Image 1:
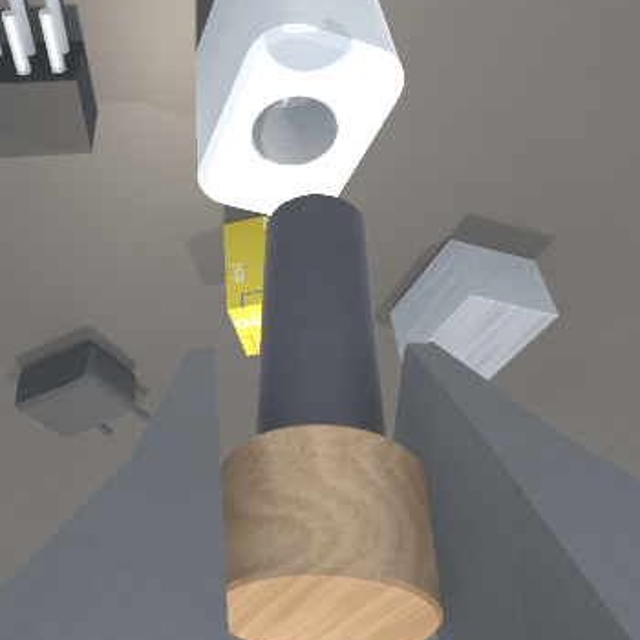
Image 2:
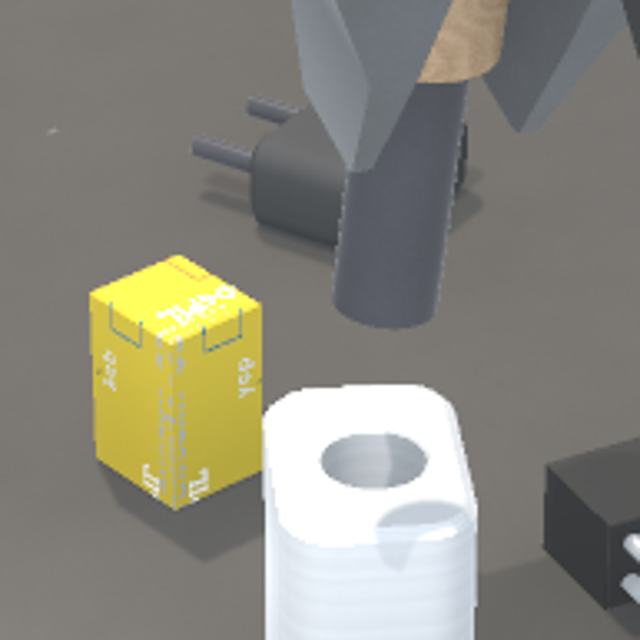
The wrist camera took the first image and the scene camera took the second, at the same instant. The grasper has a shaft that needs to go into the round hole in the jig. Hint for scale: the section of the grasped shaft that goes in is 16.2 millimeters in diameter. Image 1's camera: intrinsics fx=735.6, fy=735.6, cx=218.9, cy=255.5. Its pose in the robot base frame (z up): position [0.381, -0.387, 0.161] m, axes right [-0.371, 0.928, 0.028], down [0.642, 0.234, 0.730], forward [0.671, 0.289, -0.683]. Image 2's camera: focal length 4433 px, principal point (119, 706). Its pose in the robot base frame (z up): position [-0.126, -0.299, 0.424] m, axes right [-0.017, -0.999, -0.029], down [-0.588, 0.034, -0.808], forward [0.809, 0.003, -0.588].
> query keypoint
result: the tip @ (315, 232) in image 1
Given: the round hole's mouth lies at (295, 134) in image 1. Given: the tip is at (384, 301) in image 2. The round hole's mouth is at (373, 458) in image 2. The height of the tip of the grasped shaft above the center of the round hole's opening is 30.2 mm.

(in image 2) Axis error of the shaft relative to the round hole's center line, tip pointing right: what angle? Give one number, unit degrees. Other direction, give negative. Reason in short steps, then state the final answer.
Tip at (384, 301)
30 mm back along its center line: (407, 125)
If it were straight, that would be at (385, 126)
The difference has a component of 22.0 px right
At about 6.8 px/mm, that's 22.0 / 6.8 = 3.2 mm
Its tail end leans asin(3.2 / 30) = 6° that way, so its tip points left
Answer: -6
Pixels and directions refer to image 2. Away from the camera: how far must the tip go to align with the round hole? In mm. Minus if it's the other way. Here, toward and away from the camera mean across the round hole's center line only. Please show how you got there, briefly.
Image 2: tip at (384, 301), round hole at (373, 458)
Image 1: tip at (315, 232), round hole at (295, 134)
Let g be the gap along the axis, d the offset away from image 2's camera, and s the offset to the right in image 2
s ≈ 1.5 mm
In image 2 it looks 23.6 mm out along the axis: 0.84 g + 0.54 d = 23.6
In image 1 it looks 0.7 mm across the axis (right is positive): -0.6 d - 0.8 s = 0.7
Solving: g = 30.1 mm, d = -3.2 mm
Answer: 3.2
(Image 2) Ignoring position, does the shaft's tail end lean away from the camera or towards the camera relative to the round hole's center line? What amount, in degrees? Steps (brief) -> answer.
If it were straight, the shaft would be seen about 59° from end-on
It's seen about 60° from end-on
Its tail end leans 60 - 59 = 1° away from the camera, so its tip points towards the camera
Answer: Away, 1°
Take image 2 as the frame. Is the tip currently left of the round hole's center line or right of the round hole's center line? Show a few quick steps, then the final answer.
Tip at (384, 301), round hole at (373, 458)
Gap along the axis ≈ 30.2 mm
Pushed straight in, it lands at (383, 469)
Its miss has a component of 9.4 px right
Scale that way ≈ 6.44 px/mm
Offset = 9.4 / 6.44 = 1.5 mm
Answer: Right
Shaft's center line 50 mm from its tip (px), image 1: (322, 533)
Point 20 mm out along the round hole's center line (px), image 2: (374, 348)
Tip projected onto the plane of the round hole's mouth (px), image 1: (296, 119)
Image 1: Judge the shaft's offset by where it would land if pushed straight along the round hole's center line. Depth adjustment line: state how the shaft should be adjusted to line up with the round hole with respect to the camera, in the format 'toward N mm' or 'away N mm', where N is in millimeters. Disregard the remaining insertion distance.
away 3.4 mm
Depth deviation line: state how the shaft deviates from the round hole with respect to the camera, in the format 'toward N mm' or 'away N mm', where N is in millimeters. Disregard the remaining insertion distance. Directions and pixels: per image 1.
toward 3.4 mm
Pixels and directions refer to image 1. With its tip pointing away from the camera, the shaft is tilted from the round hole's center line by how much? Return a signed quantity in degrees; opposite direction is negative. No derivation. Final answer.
3
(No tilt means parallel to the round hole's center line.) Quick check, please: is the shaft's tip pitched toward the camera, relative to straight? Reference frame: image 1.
No
